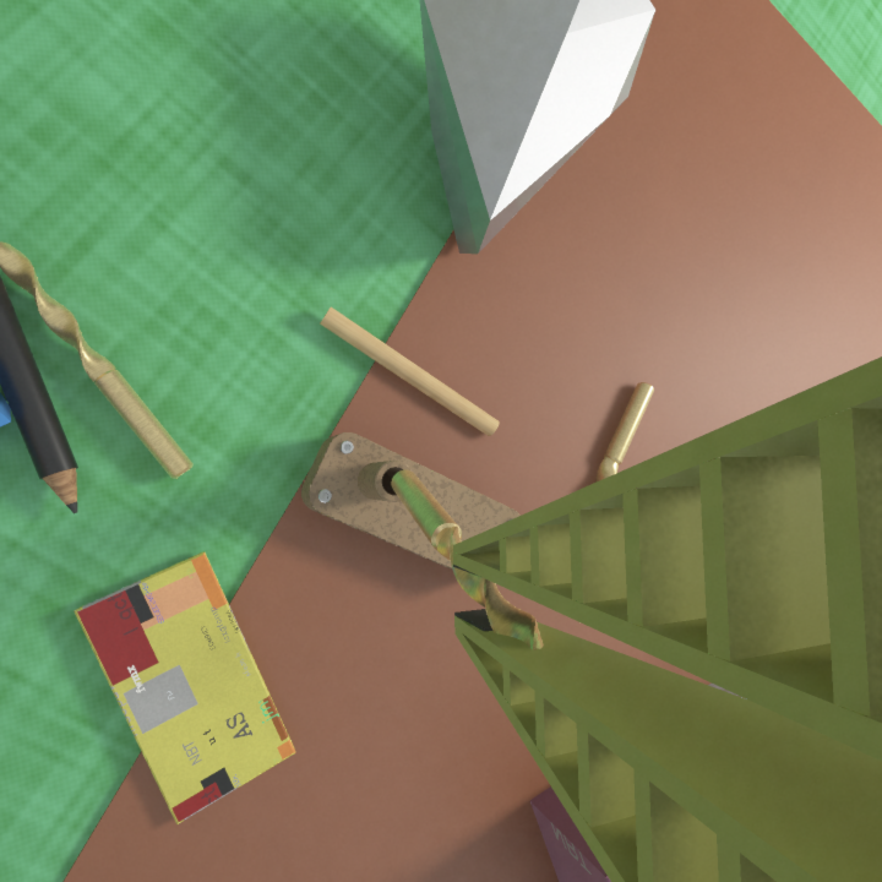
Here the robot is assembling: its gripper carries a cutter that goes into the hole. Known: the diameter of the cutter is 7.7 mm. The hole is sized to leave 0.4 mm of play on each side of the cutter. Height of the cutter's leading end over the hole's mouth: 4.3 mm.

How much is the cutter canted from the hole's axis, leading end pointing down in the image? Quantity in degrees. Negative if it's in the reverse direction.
-21
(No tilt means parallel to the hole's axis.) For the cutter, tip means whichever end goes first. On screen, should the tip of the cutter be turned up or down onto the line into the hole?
down
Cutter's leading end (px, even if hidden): (403, 481)
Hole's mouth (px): (395, 481)
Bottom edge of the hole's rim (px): (395, 495)
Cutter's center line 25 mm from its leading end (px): (430, 516)
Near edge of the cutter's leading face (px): (393, 481)
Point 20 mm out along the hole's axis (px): (417, 481)
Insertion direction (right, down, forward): [-0.36, 0.06, 0.93]
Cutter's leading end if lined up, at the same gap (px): (399, 481)
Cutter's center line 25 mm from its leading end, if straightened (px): (433, 481)
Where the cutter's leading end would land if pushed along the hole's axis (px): (399, 481)
